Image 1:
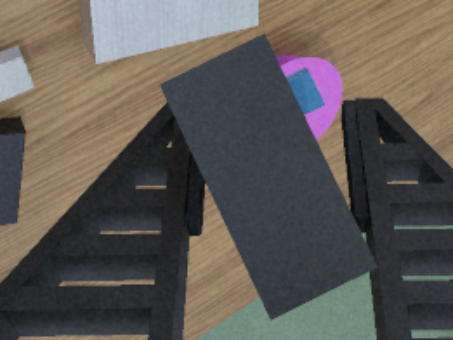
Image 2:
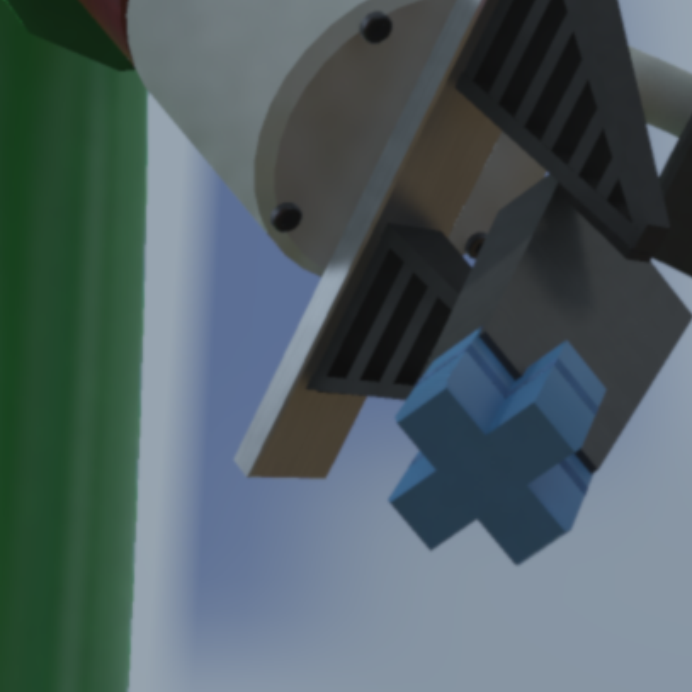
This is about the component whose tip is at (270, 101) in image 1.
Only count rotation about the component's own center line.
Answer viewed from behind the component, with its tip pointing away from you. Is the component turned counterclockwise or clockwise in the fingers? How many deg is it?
25° counterclockwise

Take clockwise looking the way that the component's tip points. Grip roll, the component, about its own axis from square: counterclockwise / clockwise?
counterclockwise

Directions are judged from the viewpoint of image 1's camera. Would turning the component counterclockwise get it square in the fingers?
no

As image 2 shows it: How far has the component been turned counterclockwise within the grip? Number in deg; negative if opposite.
-25
